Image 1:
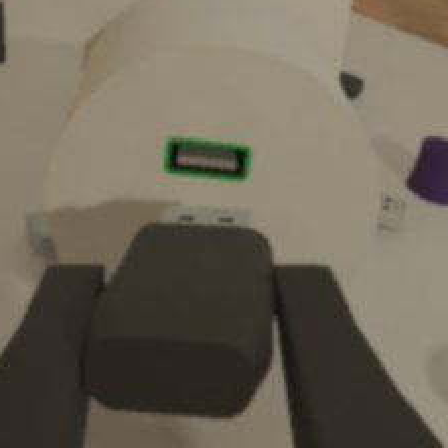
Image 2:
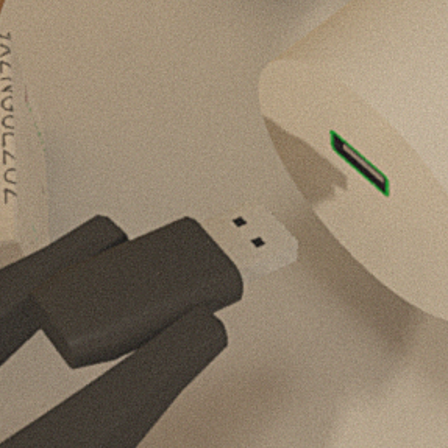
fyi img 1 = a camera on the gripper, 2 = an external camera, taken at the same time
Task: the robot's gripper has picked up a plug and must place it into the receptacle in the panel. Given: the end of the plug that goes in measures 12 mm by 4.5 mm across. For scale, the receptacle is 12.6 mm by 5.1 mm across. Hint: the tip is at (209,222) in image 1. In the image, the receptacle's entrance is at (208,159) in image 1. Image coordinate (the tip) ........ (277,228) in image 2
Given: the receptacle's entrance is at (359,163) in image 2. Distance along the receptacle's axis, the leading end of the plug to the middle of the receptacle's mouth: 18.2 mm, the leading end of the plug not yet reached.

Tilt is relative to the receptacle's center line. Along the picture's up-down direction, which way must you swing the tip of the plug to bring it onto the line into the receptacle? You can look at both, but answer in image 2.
Upward
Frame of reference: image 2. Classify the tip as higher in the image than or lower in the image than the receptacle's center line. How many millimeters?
0.2 mm higher
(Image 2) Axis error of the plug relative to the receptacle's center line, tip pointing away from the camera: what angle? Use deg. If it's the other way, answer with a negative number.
9.2
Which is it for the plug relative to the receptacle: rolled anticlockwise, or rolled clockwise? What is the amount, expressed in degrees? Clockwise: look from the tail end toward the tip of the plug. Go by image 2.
6.7° anticlockwise
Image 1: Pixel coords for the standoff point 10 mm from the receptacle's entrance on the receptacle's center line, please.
(209,191)
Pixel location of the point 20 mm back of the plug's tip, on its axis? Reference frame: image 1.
(194,279)
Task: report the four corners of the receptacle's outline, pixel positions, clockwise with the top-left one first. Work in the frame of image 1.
(171,141), (247,149), (243,177), (168,169)
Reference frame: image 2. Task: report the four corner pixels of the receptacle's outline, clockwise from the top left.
(333,132), (385,177), (385,194), (334,148)
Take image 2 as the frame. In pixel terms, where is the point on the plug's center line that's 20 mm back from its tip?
(171,276)
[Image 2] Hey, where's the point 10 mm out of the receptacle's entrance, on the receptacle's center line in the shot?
(315,199)
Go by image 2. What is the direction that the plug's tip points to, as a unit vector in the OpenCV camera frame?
[0.80, -0.38, 0.46]
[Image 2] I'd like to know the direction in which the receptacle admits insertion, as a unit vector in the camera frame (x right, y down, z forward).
[0.73, -0.61, 0.32]
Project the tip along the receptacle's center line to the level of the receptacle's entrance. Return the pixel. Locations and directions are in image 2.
(358,162)
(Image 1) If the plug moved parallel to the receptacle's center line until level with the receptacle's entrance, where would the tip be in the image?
(206,159)
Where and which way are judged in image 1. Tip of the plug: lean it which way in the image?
Left
